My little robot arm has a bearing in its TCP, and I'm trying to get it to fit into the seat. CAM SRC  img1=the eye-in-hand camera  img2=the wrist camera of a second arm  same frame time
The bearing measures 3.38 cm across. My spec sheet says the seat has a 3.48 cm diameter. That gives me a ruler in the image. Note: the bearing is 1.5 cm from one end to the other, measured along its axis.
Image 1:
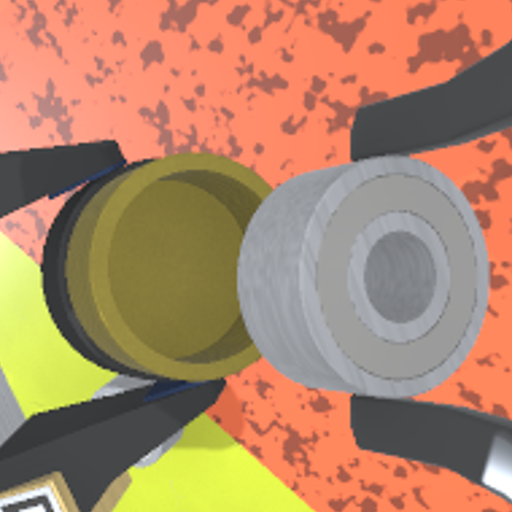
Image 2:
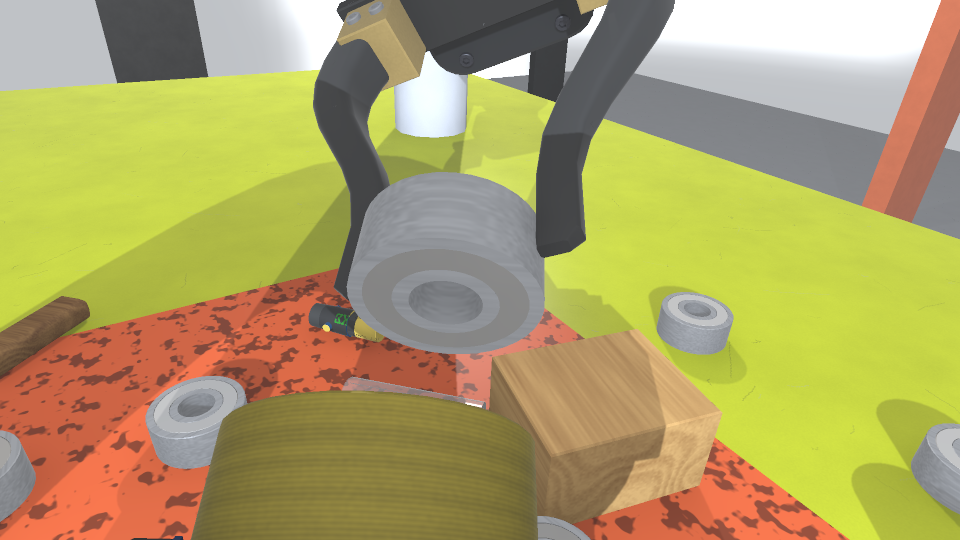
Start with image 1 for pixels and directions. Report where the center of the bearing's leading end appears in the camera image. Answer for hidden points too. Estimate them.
(330,279)
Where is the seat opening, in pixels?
(200,266)
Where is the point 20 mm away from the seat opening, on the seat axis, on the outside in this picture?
(252,261)
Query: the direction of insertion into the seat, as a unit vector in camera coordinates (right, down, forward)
[-0.26, 0.00, 0.96]
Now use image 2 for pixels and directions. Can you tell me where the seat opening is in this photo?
(382,442)
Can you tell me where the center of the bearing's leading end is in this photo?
(445,303)
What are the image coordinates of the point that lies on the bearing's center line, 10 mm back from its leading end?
(451,258)
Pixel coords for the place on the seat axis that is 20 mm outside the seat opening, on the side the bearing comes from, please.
(396,311)
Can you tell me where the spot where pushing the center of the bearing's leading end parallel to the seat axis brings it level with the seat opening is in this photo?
(437,458)
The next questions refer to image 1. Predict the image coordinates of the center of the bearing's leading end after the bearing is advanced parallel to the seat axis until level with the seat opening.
(252,283)
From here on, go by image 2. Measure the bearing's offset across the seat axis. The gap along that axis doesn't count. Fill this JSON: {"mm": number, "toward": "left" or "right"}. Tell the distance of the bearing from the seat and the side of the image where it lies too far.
{"mm": 7.8, "toward": "right"}
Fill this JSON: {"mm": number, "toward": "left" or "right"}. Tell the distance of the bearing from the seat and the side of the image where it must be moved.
{"mm": 7.8, "toward": "left"}
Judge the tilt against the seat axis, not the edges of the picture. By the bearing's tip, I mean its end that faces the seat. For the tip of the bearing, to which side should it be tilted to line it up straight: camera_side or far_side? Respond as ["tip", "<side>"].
["tip", "far_side"]
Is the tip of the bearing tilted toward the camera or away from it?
toward
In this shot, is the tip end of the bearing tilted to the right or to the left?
It's tilted to the left.
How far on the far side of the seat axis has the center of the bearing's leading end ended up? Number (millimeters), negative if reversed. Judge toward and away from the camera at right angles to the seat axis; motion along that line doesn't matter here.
+7.2
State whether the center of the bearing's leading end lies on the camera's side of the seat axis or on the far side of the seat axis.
Far side
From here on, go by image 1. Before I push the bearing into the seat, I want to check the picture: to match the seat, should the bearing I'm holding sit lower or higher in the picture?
higher
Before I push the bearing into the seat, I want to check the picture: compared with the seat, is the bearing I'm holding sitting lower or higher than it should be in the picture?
lower
